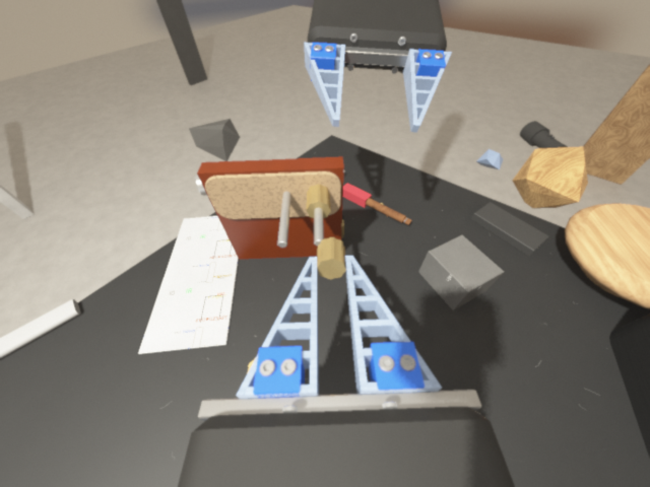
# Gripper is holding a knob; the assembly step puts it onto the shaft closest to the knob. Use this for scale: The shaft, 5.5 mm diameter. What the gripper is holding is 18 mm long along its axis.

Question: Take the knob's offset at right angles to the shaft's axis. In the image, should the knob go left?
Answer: Yes
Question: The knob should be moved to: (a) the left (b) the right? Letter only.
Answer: a
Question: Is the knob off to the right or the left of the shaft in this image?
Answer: The right
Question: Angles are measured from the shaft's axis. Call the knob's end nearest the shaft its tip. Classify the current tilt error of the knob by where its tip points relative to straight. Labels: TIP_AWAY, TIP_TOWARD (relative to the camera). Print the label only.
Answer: TIP_AWAY
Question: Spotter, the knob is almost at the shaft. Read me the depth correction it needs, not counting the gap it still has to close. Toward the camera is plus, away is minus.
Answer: +2.2 mm
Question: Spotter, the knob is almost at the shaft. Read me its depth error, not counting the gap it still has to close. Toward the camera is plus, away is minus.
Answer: -2.2 mm
